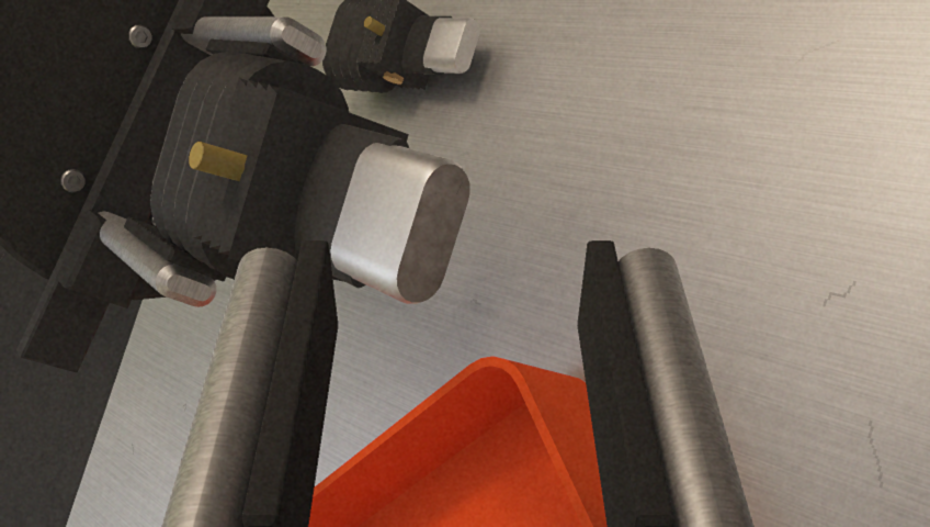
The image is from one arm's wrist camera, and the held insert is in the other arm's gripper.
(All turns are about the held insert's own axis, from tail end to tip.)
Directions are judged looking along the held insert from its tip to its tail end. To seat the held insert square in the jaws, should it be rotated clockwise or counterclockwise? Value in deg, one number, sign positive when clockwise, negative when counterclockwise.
9
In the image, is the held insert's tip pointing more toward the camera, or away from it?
toward
